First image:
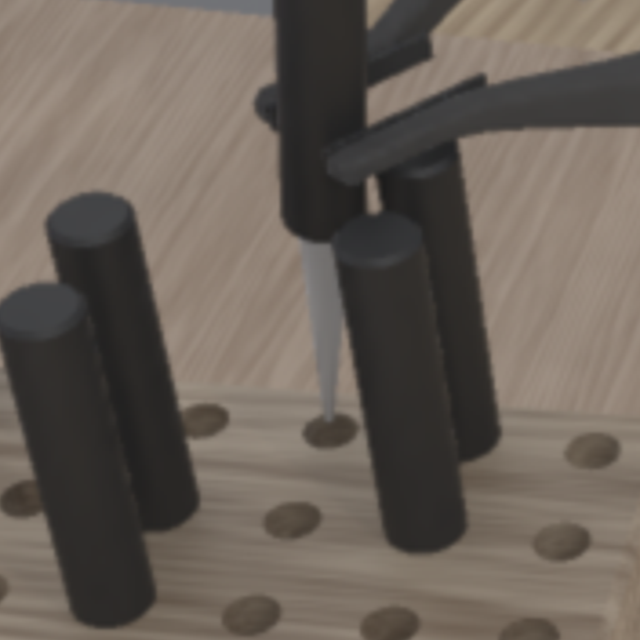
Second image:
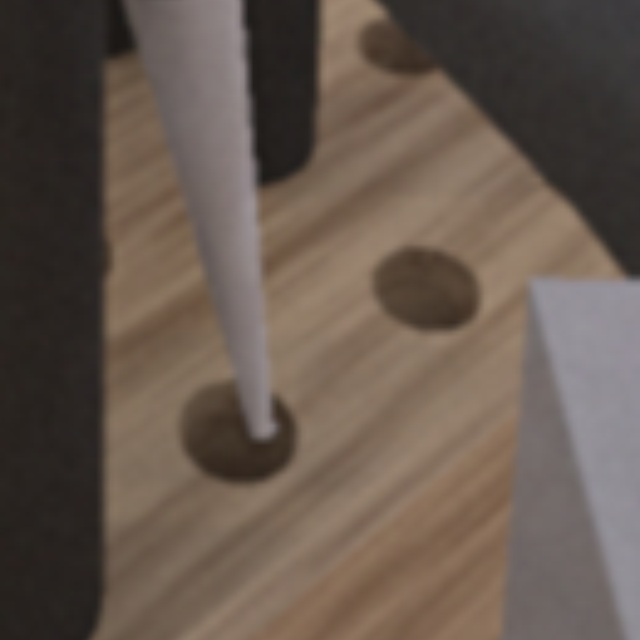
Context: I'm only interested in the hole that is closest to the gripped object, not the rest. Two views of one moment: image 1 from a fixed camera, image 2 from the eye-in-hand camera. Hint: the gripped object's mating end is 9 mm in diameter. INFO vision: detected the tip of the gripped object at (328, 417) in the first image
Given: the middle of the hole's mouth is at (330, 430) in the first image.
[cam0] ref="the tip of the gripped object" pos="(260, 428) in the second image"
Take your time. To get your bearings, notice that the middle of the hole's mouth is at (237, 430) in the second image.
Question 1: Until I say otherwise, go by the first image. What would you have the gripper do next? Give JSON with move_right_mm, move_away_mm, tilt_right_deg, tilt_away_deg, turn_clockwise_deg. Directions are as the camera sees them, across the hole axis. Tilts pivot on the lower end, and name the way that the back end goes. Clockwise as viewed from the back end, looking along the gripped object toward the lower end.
{"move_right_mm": -0.1, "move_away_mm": -2.0, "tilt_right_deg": -6, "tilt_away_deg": 7, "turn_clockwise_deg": 0}
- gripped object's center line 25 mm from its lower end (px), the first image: (326, 313)
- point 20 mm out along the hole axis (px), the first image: (313, 340)
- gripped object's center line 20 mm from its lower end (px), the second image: (225, 229)
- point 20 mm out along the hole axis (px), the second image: (243, 223)
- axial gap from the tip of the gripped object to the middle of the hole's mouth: 1.3 mm
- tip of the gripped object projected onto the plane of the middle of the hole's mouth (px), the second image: (260, 441)
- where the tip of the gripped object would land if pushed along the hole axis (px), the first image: (329, 423)
